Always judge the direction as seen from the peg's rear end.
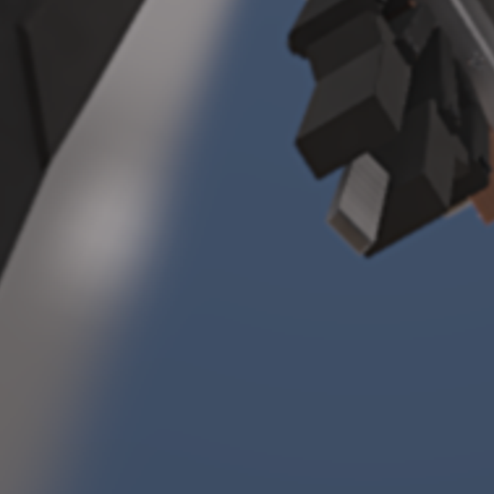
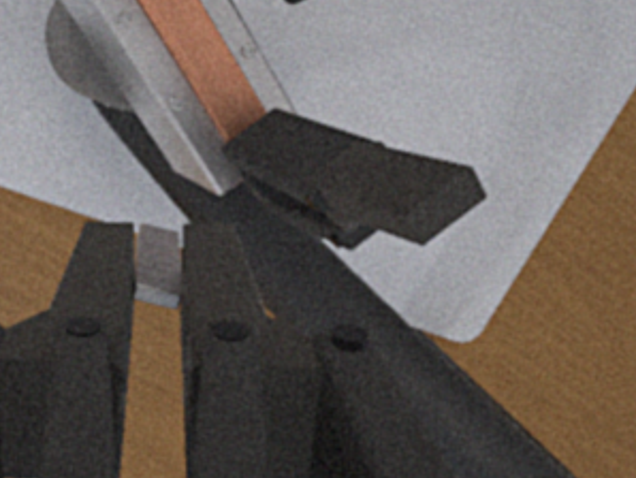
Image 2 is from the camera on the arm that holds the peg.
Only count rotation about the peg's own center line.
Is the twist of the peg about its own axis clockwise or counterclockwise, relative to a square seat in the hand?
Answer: clockwise
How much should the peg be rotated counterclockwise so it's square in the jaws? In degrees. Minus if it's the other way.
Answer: 14
